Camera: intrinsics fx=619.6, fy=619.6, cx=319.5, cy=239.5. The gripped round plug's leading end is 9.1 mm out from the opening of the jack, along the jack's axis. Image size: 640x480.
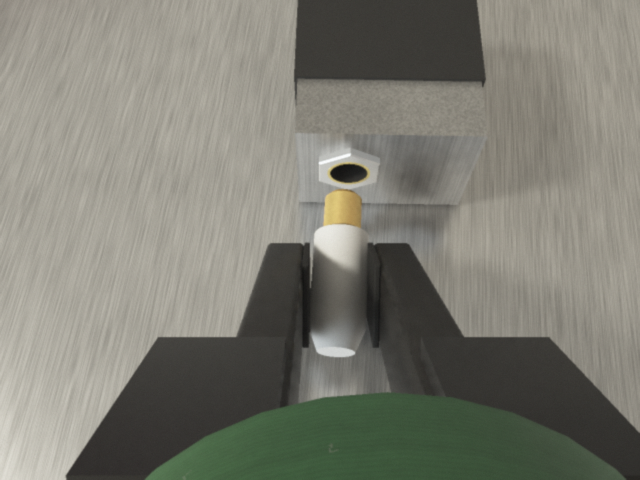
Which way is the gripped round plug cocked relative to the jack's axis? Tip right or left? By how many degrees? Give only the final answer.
Right, 2.3 degrees
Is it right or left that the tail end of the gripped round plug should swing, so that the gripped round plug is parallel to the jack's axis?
Right
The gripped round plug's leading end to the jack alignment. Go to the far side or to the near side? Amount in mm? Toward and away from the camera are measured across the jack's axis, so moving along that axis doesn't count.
Far side, 2.5 mm
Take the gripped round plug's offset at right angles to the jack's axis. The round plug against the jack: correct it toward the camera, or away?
away
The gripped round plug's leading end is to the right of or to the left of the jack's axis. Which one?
Left
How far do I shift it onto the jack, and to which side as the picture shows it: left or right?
1.5 mm to the right
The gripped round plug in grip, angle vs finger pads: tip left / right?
Right
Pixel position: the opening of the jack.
[348, 173]
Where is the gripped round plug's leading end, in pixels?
[343, 195]
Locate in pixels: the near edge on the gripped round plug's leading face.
[343, 188]
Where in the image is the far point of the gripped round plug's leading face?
[343, 201]
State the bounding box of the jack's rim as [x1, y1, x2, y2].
[330, 163, 367, 182]
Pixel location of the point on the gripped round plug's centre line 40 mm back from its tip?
[337, 320]
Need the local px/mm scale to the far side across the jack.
1.6
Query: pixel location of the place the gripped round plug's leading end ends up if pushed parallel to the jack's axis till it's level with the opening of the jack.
[343, 169]
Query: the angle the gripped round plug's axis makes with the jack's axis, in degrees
2.3 degrees
